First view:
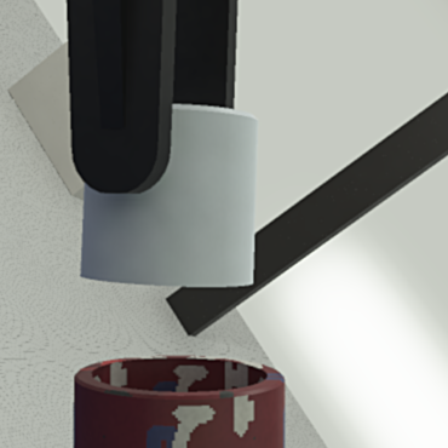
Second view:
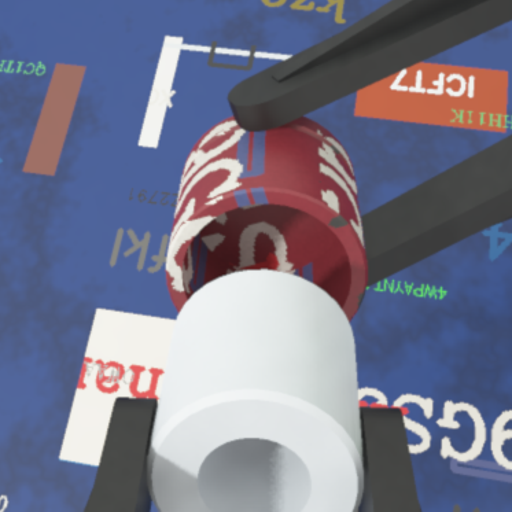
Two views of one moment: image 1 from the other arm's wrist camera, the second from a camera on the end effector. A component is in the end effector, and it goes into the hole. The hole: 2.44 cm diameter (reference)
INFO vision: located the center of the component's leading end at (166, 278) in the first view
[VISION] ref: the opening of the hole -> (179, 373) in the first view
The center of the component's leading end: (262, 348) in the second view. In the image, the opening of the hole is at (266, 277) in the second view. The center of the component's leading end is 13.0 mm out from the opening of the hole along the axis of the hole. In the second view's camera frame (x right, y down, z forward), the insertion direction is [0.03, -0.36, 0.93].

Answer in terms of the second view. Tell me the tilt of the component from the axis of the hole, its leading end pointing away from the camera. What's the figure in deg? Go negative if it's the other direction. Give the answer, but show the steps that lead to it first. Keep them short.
Leading end at (262, 348)
20 mm back along its center line: (255, 461)
If it were straight, that would be at (259, 466)
The difference has a component of 3.9 px nearer to the camera
At about 6.83 px/mm, that's 3.9 / 6.83 = 0.6 mm
Its tail end leans asin(0.6 / 20) = 2° that way, so its leading end points further from the camera
Answer: +2
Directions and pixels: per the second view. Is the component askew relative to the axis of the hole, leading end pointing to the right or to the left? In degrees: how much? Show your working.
Leading end at (262, 348)
20 mm back along its center line: (255, 461)
If it were straight, that would be at (259, 466)
The difference has a component of 4.0 px to the left
At about 8.82 px/mm, that's 4.0 / 8.82 = 0.5 mm
Its tail end leans asin(0.5 / 20) = 1° that way, so its leading end points to the right
Answer: Right, 1°
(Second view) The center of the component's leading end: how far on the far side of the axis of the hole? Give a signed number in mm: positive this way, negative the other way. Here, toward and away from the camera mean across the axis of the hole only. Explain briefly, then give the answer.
The second view: leading end at (262, 348), hole at (266, 277)
The first view: leading end at (166, 278), hole at (179, 373)
Let g be the gap along the axis, d the offset away from the second view's camera, and s the offset to the right in the second view
s ≈ -0.2 mm
In the second view it looks 9.2 mm out along the axis: 0.58 g + 0.81 d = 9.2
In the first view it looks 12.9 mm out along the axis: 0.98 g + 0.06 d - 0.18 s = 12.9
Solving: g = 13.0 mm, d = 2.0 mm
Answer: +2.0
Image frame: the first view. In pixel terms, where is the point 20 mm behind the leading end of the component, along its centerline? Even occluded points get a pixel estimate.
(172, 136)
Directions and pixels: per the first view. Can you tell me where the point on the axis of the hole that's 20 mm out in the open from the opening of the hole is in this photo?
(179, 228)
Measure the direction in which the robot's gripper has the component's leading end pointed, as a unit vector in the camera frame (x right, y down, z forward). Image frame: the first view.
[-0.04, 1.00, -0.05]
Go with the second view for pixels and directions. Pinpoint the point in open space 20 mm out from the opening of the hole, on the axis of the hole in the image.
(264, 373)
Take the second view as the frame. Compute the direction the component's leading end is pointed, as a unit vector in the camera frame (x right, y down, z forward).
[0.05, -0.33, 0.94]
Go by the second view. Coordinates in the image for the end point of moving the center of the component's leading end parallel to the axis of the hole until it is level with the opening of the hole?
(264, 288)
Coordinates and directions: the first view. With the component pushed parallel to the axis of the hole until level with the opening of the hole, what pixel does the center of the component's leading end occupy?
(166, 371)
